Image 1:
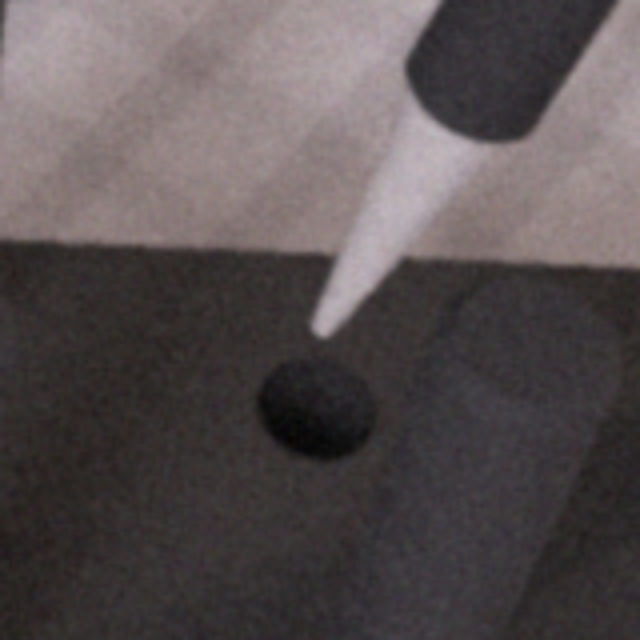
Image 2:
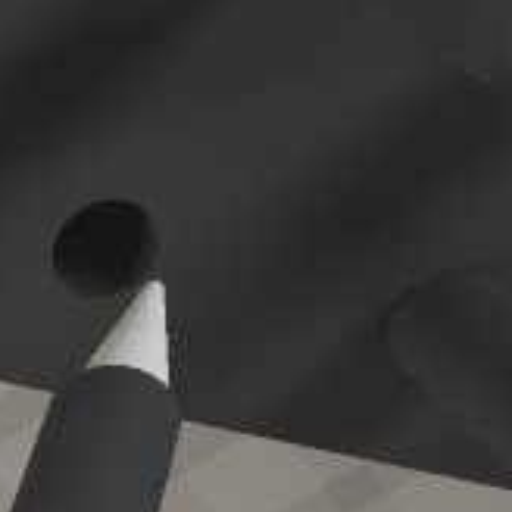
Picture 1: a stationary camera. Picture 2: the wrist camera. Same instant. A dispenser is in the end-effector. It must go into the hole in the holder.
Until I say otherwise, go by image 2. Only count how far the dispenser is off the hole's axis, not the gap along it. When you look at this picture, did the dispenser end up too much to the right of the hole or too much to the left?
right
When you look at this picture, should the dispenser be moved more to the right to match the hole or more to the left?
left
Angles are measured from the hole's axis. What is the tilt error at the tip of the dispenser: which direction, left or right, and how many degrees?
Right, 19°
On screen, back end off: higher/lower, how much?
Lower, 9°
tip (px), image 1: (322, 328)
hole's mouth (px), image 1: (316, 408)
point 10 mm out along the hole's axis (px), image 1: (337, 340)
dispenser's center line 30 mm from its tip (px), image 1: (506, 35)
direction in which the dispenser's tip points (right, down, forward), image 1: [-0.32, 0.71, 0.63]
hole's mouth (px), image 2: (104, 249)
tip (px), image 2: (153, 289)
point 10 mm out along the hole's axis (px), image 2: (129, 281)
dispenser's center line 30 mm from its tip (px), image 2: (102, 454)
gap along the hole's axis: 12.2 mm
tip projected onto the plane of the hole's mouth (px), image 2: (121, 248)
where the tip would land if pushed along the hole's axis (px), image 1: (297, 411)
